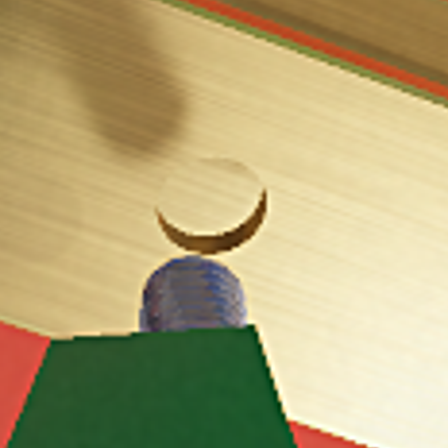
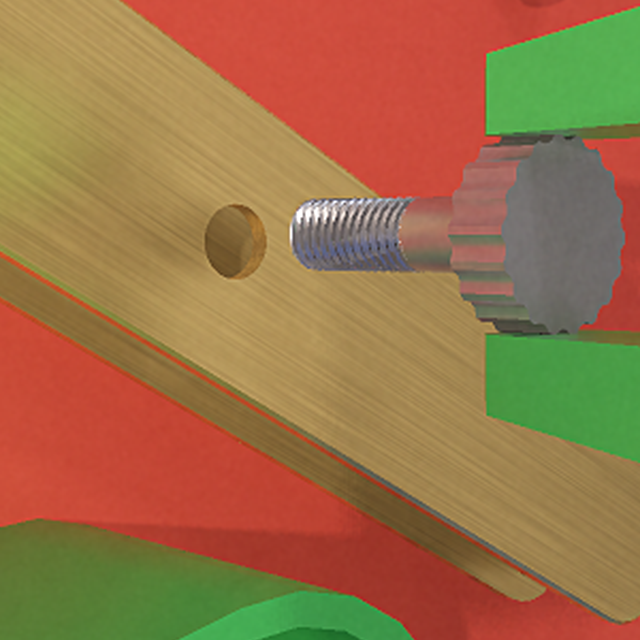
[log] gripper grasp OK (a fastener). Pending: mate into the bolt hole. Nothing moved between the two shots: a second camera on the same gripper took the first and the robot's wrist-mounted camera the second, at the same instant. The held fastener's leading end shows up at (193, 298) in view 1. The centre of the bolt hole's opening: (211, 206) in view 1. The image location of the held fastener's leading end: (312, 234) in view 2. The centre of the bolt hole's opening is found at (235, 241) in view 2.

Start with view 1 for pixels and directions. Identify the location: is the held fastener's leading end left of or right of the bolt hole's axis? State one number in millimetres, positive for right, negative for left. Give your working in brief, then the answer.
Tip at (193, 298), bolt hole at (211, 206)
Gap along the axis ≈ 8.3 mm
Pushed straight in, it lands at (178, 218)
Its miss has a component of 34.9 px left
Scale that way ≈ 17.04 px/mm
Offset = 34.9 / 17.04 = 2.0 mm
So: -2.0

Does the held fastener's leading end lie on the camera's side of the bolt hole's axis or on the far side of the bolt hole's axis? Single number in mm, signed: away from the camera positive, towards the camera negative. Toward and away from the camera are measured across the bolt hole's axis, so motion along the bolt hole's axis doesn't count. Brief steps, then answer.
View 1: tip at (193, 298), bolt hole at (211, 206)
View 2: tip at (312, 234), bolt hole at (235, 241)
Let g be the gap along the axis, d the offset away from view 1's camera, and s the offset to the right in view 1
s ≈ -2.1 mm
In view 1 it looks 4.7 mm out along the axis: 0.53 g + 0.85 d + 0.01 s = 4.7
In view 2 it looks -0.5 mm across the axis (down is positive): -1.0 d + 0.08 s = -0.5
Solving: g = 8.4 mm, d = 0.3 mm
So: 0.3
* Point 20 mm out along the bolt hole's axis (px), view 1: (253, 412)
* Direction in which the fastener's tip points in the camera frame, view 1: [0.01, -0.30, 0.95]
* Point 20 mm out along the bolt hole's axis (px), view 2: (386, 240)
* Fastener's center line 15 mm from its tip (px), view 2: (449, 234)
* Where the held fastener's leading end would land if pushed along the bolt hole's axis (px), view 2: (254, 235)

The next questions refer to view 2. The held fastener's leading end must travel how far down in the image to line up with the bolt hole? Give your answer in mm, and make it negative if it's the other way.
0.5

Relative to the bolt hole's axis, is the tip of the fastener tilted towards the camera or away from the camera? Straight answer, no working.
Towards
